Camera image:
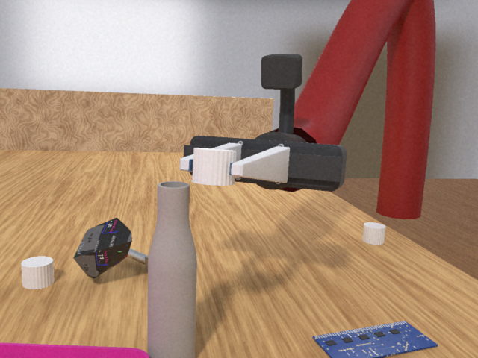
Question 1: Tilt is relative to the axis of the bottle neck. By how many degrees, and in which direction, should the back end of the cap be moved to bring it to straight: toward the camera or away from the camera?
6°, toward the camera
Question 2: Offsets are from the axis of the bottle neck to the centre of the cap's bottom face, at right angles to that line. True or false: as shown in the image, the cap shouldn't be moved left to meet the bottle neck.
False
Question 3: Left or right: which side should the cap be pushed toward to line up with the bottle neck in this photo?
left
